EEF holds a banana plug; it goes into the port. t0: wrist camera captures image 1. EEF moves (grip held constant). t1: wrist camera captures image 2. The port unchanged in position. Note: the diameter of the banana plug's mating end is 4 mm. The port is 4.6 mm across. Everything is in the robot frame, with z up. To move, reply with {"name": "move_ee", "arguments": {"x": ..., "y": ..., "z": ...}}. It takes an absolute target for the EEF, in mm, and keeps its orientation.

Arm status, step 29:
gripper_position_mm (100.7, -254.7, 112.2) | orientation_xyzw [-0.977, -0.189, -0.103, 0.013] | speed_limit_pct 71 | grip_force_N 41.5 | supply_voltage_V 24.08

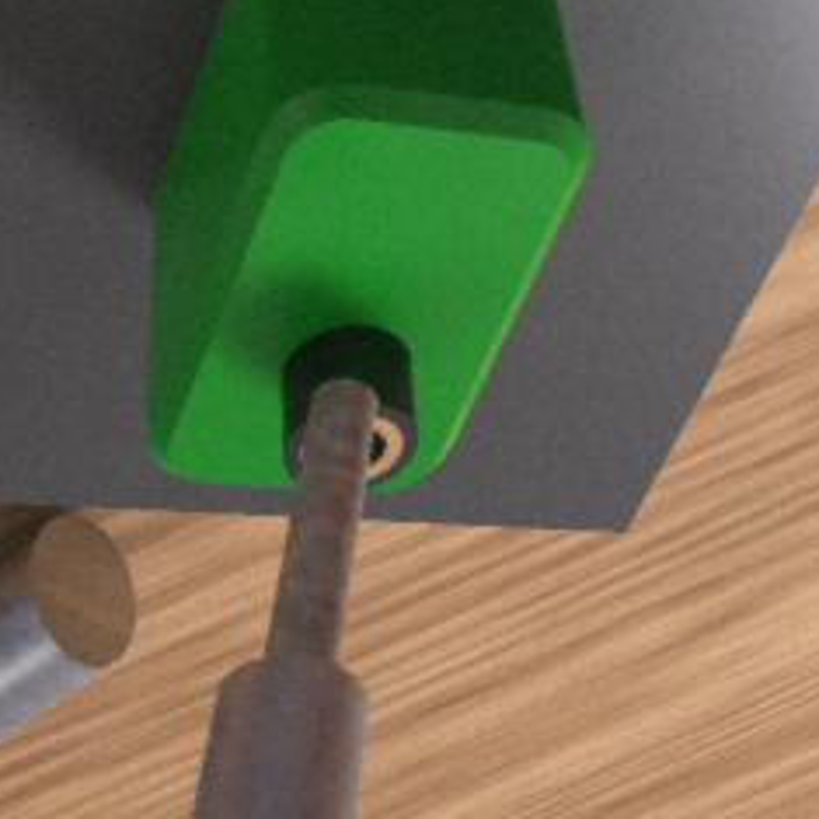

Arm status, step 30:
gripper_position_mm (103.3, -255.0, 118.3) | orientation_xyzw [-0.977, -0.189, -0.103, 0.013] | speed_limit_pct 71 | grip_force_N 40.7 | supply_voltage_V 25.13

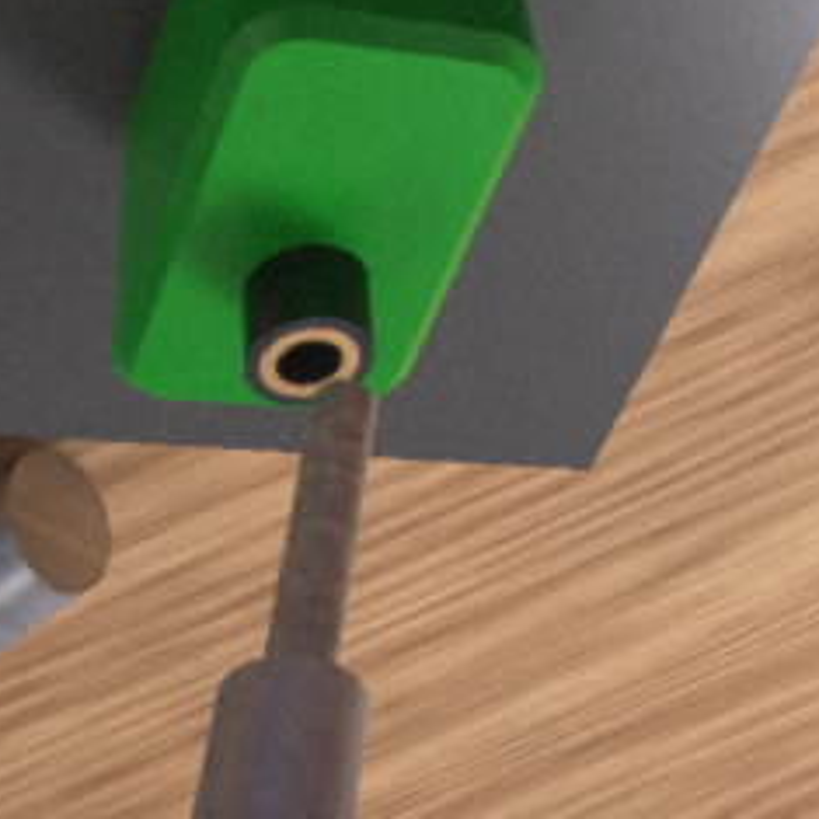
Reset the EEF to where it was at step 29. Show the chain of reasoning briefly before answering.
Now at (103.3, -255.0, 118.3)
Move by (-2.6, 0.3, -6.1)
x: 103.3 - 2.6 = 100.7
y: -255.0 + 0.3 = -254.7
z: 118.3 - 6.1 = 112.2
Answer: {"name": "move_ee", "arguments": {"x": 100.7, "y": -254.7, "z": 112.2}}
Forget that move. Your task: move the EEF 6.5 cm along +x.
{"name": "move_ee", "arguments": {"x": 168.3, "y": -255.0, "z": 118.3}}
